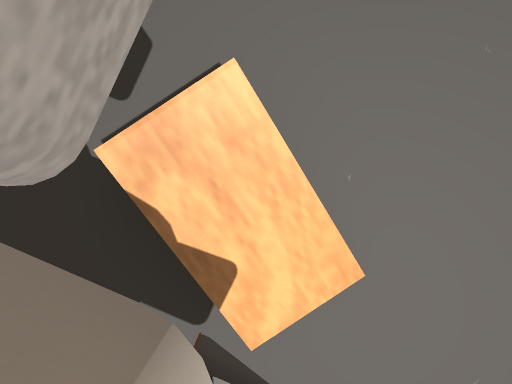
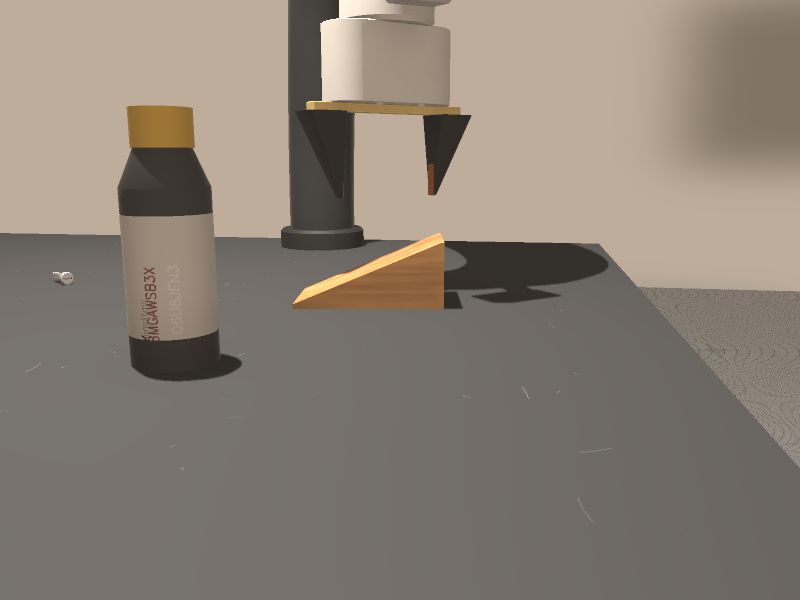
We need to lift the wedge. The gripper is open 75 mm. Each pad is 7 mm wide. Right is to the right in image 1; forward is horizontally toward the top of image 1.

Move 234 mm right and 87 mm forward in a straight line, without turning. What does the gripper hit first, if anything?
The bottle
